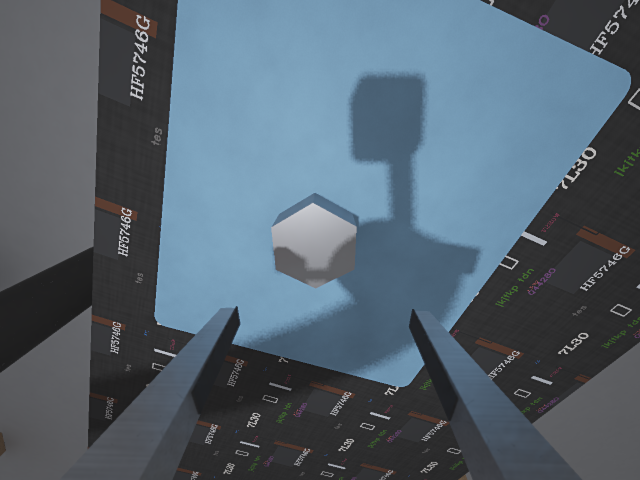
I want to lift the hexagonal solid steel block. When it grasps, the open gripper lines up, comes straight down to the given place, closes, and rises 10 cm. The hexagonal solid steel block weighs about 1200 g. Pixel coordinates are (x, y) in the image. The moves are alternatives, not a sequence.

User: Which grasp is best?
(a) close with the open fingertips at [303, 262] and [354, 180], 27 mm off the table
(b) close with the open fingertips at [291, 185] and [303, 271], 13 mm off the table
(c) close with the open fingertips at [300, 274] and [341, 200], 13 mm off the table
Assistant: (c)

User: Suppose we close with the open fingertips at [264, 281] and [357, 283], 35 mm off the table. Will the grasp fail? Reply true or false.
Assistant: true

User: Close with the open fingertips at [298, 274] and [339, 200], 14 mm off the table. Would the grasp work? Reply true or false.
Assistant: true

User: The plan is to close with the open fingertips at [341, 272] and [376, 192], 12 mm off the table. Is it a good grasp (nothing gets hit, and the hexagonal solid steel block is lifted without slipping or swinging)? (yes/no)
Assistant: no

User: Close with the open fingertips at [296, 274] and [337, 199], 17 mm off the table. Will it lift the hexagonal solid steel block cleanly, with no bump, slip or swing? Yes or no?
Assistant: Yes

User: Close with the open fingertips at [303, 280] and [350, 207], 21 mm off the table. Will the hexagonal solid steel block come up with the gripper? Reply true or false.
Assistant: true
